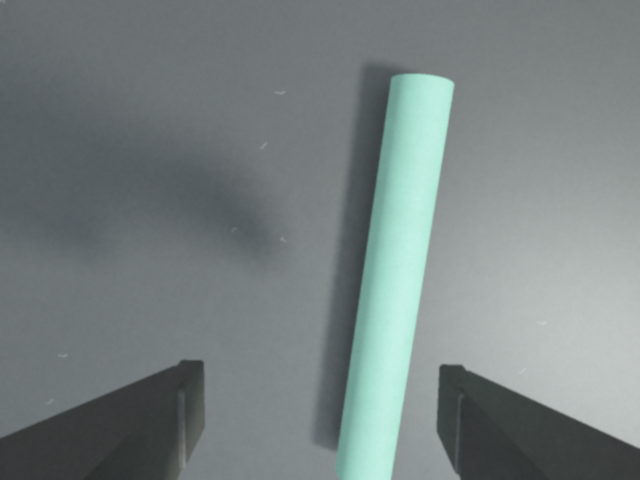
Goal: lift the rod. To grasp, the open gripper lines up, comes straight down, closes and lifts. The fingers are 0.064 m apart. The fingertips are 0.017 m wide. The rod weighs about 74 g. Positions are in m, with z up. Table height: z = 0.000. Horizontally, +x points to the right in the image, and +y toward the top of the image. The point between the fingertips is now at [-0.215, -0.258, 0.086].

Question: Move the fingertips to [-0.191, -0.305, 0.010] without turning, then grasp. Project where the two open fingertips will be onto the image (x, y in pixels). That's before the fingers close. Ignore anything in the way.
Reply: [304, 419] and [448, 422]

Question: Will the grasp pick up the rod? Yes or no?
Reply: Yes

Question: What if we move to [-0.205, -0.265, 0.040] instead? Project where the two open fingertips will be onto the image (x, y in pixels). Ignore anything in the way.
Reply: [263, 356] and [435, 359]

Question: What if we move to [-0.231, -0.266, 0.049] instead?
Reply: [186, 368] and [366, 371]

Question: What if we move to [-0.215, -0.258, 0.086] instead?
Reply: [203, 394] and [436, 398]

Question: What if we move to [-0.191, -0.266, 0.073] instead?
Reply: [293, 401] and [504, 405]

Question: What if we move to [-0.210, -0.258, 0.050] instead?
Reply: [244, 349] and [427, 352]
